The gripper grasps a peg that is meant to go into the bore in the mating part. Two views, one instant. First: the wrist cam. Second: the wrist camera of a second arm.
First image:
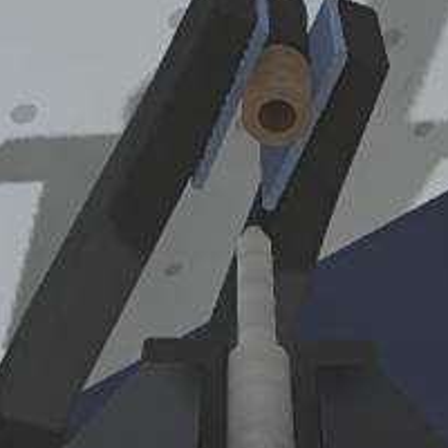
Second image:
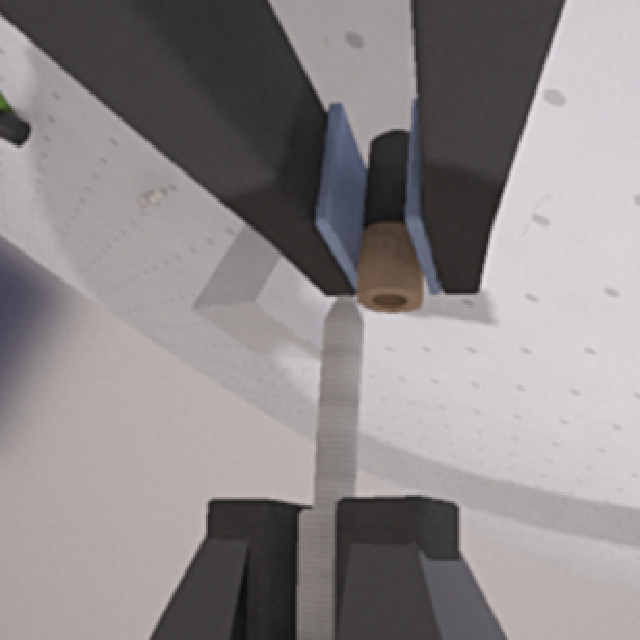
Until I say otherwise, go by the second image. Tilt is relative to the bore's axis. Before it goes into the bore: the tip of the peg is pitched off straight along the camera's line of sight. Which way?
Toward the lens
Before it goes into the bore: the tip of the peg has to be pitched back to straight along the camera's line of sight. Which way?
Away from the lens
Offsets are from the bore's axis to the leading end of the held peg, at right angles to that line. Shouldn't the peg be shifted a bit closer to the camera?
No
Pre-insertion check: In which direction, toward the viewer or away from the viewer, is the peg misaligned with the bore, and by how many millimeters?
Toward the viewer, 12 mm
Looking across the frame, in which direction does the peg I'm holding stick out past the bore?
To the left.
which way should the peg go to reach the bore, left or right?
right
